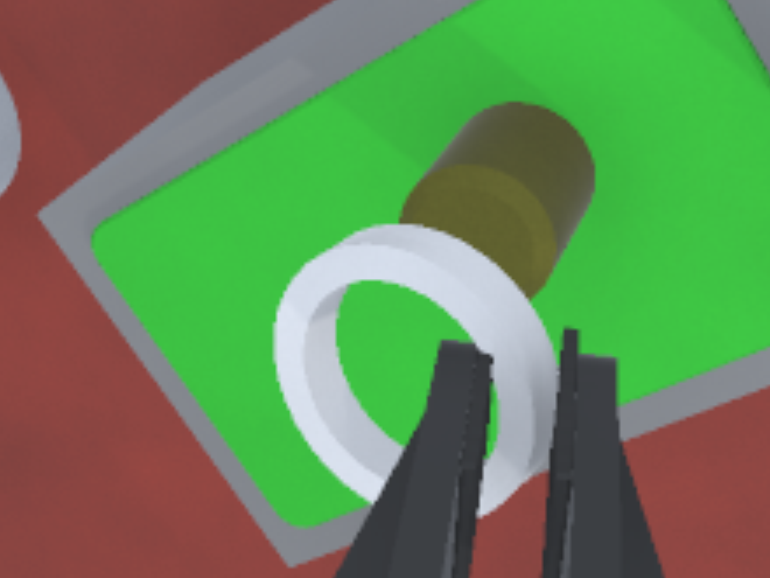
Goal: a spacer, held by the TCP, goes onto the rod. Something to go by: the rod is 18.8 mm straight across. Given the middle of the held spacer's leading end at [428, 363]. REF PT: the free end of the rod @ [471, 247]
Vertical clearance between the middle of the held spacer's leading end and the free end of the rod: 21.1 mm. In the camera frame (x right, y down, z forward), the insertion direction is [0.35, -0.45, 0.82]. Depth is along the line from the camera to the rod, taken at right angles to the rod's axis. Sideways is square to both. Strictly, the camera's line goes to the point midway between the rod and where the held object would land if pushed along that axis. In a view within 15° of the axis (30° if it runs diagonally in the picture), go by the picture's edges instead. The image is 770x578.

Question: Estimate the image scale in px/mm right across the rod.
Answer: 8.8
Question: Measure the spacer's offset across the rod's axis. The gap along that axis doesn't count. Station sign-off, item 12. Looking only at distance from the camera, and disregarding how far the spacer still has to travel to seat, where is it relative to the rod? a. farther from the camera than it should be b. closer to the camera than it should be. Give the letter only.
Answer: a
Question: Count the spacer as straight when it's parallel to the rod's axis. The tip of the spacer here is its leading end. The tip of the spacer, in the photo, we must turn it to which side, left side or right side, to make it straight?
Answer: left
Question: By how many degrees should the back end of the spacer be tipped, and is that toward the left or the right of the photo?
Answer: 13°, toward the right.
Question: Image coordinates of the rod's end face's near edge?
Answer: [502, 199]
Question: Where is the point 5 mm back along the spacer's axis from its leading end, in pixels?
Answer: [402, 383]
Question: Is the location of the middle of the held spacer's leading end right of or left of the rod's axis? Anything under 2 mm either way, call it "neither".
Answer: right
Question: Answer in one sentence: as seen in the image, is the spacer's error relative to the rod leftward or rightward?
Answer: Its error is rightward.
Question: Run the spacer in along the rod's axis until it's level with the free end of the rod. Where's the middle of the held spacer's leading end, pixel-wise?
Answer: [485, 273]
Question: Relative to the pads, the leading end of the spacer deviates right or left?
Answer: right
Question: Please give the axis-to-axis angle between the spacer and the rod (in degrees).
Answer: 14
